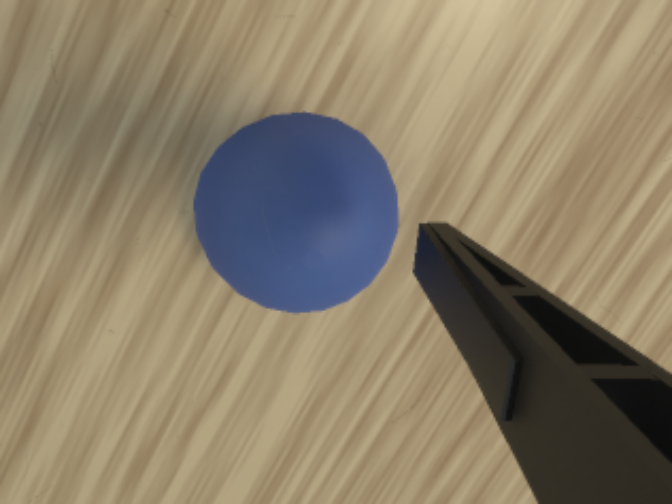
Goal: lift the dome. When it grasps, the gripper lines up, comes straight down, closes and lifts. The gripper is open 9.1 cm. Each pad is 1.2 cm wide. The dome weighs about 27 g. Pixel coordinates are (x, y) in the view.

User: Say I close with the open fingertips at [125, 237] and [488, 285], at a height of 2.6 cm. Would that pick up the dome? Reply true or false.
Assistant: false
